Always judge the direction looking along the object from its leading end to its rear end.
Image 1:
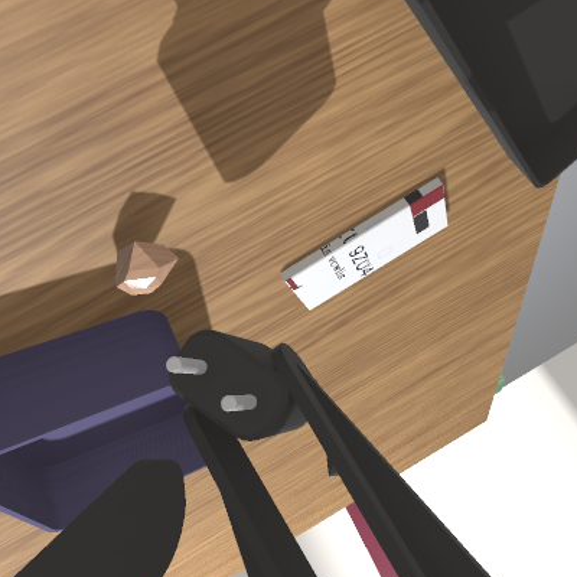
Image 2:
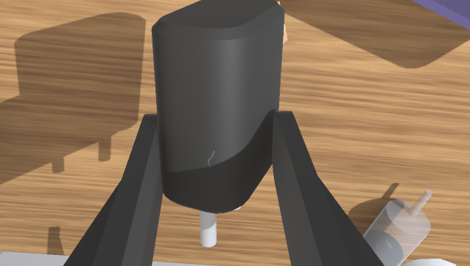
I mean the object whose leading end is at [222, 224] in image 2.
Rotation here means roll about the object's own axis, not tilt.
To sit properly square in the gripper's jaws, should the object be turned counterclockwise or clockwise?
Clockwise
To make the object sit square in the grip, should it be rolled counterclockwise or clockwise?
Clockwise
